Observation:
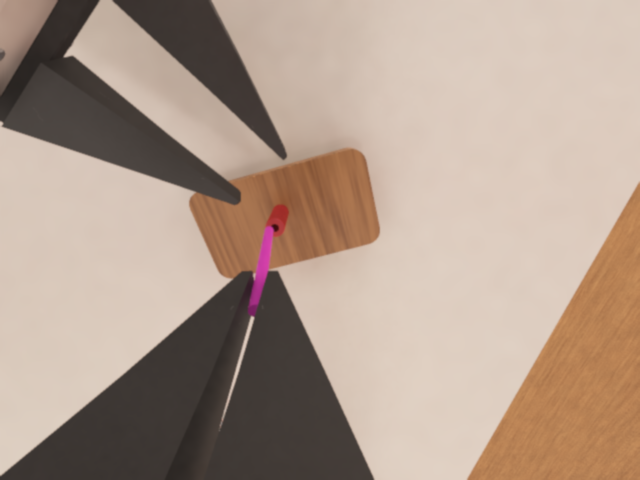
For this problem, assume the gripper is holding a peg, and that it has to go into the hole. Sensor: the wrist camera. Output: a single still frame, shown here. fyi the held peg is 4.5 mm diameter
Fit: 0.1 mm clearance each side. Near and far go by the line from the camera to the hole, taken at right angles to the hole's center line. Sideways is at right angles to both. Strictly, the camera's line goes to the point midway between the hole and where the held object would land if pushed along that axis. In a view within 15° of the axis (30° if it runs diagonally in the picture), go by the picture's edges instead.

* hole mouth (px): [274, 228]
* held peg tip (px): [269, 230]
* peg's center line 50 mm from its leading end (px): [261, 276]
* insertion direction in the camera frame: [-0.02, -0.36, 0.93]
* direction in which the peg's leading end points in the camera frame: [-0.11, -0.35, 0.93]
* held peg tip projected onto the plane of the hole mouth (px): [270, 226]

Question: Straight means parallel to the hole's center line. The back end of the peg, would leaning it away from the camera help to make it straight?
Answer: Yes

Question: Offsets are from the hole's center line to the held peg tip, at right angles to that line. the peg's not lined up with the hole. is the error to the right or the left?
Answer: to the left

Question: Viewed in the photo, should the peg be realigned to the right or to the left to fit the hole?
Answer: Right

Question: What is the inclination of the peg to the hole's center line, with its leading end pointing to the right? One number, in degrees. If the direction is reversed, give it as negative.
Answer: -4.4

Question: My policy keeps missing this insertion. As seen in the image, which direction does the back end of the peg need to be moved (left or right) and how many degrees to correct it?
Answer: Left, 4.4 degrees
